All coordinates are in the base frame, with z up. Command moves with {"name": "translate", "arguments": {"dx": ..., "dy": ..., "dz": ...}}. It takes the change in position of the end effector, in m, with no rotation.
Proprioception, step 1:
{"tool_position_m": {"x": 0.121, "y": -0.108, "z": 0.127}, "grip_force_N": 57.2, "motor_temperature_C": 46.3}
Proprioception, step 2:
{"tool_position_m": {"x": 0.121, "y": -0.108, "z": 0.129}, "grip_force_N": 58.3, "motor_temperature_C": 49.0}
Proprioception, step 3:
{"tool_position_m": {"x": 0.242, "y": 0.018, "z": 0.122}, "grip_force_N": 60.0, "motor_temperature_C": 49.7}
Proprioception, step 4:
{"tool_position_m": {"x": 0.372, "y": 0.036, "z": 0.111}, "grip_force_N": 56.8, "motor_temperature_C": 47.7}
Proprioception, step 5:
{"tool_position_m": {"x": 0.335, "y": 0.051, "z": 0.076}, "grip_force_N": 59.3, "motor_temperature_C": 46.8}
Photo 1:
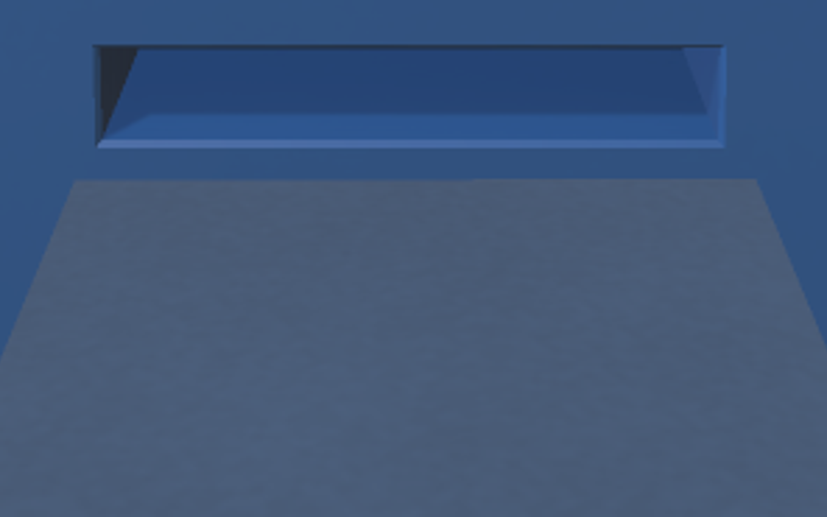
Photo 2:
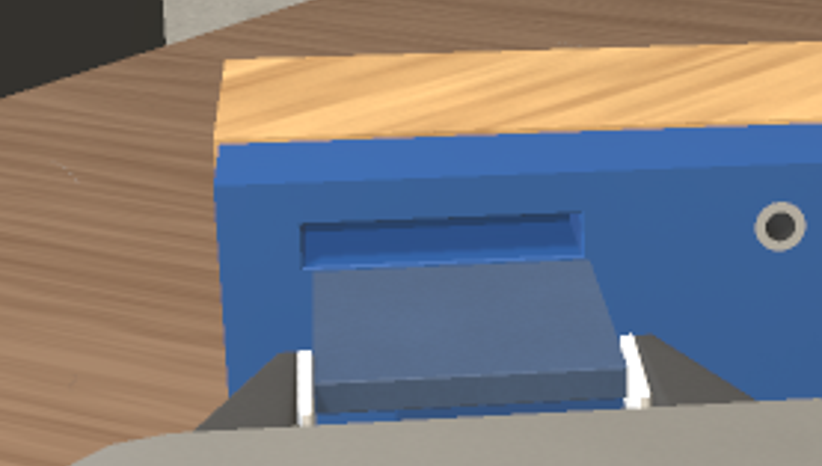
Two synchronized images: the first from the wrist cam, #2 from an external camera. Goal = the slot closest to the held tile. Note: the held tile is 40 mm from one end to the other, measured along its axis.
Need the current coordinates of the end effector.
{"x": 0.335, "y": 0.051, "z": 0.076}
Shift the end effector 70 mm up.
{"name": "translate", "arguments": {"dx": 0.000, "dy": 0.000, "dz": 0.070}}
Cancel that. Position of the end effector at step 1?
{"x": 0.121, "y": -0.108, "z": 0.127}
